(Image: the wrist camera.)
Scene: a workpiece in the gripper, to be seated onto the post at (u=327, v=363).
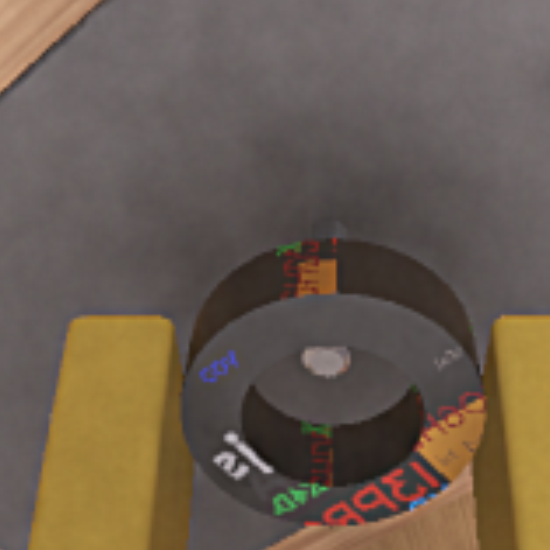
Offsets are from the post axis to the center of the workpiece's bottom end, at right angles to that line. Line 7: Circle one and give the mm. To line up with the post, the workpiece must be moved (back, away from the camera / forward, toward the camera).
Back, away from the camera, 19.6 mm

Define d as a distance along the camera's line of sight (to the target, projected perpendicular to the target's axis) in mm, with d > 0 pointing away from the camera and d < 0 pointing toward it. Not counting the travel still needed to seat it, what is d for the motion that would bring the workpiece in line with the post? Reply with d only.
19.6

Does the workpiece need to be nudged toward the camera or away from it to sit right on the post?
Away from it
